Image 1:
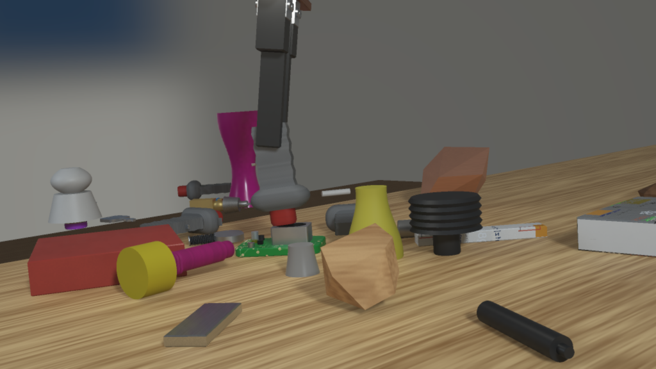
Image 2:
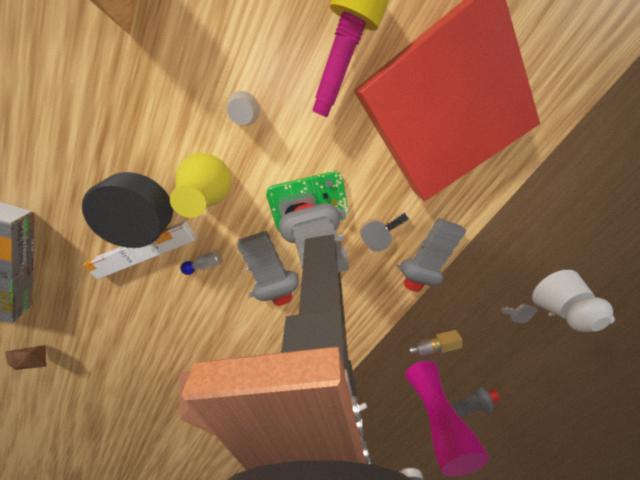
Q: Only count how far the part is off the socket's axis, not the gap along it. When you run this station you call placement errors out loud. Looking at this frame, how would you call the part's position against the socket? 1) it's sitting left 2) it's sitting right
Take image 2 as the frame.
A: 2

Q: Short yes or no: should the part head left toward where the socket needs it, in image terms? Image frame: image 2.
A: Yes

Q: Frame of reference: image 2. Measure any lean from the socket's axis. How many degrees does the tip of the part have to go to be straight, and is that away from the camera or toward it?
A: 2°, away from the camera

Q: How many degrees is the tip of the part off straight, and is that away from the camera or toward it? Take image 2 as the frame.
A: 2°, toward the camera

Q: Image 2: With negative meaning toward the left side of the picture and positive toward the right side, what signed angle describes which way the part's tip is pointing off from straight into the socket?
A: -5°
